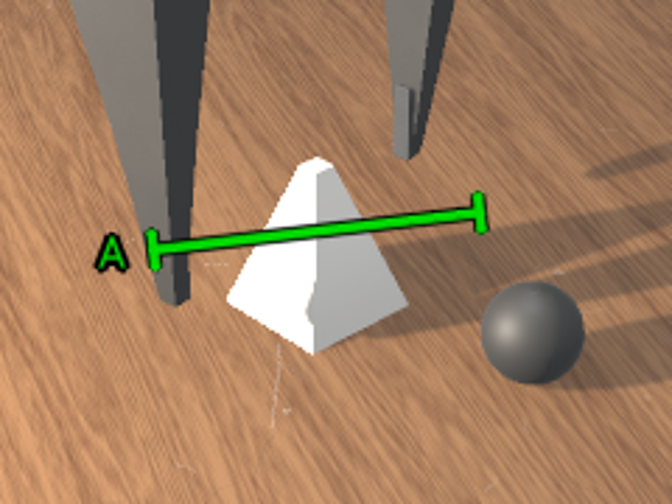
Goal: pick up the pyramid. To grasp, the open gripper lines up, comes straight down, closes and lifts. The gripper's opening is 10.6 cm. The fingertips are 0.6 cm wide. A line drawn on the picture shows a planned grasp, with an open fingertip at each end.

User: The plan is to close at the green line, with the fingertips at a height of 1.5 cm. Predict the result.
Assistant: It slips out as the fingers close.
